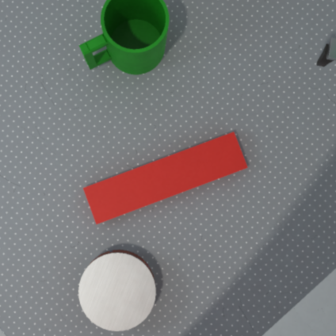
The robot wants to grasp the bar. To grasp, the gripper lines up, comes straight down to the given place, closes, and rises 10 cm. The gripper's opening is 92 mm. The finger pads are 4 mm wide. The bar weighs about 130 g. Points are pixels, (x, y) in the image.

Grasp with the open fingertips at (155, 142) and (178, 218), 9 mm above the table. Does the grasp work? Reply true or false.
true
